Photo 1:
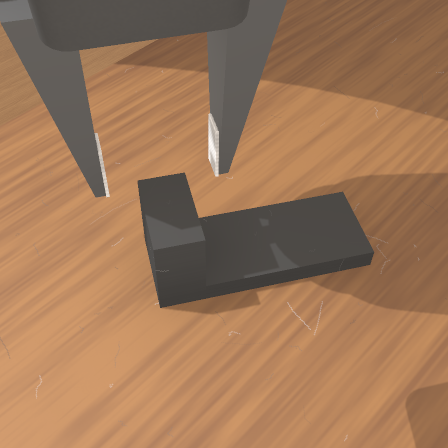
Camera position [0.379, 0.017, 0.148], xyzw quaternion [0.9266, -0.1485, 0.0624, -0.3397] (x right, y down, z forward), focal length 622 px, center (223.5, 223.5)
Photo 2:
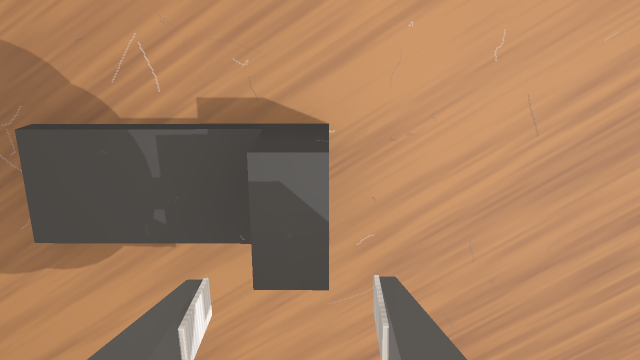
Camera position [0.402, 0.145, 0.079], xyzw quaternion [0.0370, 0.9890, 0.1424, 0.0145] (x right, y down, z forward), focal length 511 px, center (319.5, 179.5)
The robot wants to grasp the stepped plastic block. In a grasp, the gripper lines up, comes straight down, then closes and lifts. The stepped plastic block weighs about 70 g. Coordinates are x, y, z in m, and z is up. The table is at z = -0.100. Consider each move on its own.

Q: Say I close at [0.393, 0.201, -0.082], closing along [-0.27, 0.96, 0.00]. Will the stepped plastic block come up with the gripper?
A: No

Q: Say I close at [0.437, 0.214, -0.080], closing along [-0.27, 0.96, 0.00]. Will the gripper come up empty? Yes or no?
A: Yes

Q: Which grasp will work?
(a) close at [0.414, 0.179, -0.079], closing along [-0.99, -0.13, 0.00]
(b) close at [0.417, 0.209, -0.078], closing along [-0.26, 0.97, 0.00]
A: (a)

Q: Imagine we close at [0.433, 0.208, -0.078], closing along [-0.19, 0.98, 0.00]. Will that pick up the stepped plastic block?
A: No.

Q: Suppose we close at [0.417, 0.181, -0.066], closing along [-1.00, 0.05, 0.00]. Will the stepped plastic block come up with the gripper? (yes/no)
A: yes

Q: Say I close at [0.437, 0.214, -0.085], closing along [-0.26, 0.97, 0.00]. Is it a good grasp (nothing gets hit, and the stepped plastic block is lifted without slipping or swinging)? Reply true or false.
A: false

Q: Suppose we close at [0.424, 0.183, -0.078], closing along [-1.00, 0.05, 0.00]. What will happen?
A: It's held firmly, and lifts cleanly.

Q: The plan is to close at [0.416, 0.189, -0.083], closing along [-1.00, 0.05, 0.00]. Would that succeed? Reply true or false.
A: true

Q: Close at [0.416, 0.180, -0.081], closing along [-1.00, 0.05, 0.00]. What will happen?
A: It's held firmly, and lifts cleanly.
